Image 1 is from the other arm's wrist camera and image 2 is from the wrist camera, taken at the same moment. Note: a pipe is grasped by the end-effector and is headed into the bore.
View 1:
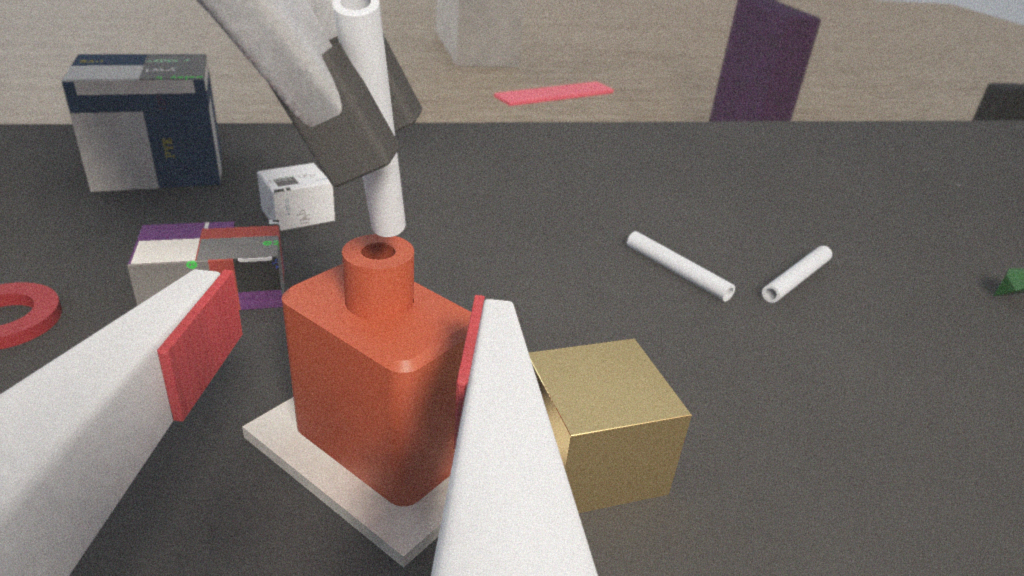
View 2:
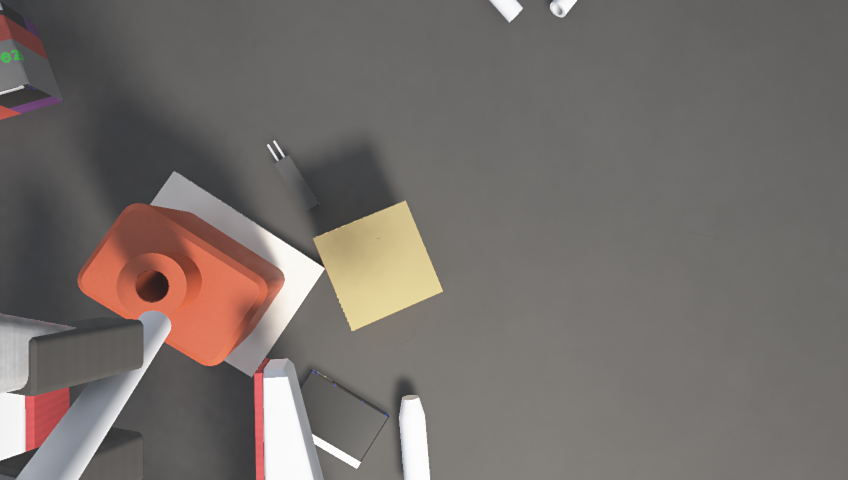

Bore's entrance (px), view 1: (378, 250)
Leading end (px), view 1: (388, 224)
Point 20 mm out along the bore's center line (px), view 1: (376, 169)
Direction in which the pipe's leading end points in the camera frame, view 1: [-0.04, 0.60, 0.80]
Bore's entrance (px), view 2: (151, 286)
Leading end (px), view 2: (154, 324)
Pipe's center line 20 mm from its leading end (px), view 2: (118, 377)
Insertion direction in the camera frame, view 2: [-0.14, 0.00, 0.99]
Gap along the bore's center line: 11 mm
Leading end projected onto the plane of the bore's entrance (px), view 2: (170, 317)
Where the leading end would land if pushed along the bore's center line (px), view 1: (389, 270)
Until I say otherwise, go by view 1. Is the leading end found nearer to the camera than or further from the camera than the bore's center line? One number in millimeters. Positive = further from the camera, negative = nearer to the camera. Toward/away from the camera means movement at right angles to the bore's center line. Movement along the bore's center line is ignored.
-9
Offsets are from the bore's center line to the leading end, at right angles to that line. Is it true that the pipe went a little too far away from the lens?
No
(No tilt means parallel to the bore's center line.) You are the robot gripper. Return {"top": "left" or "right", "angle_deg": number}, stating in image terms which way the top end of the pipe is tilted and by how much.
{"top": "left", "angle_deg": 5}
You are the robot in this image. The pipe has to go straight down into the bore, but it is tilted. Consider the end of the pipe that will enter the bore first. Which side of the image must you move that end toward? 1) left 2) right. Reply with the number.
1
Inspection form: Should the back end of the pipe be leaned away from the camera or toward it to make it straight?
The back end should be leaned 20° away from the camera.
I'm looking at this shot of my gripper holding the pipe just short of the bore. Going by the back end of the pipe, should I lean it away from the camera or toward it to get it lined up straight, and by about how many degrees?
Away from the camera, 20°
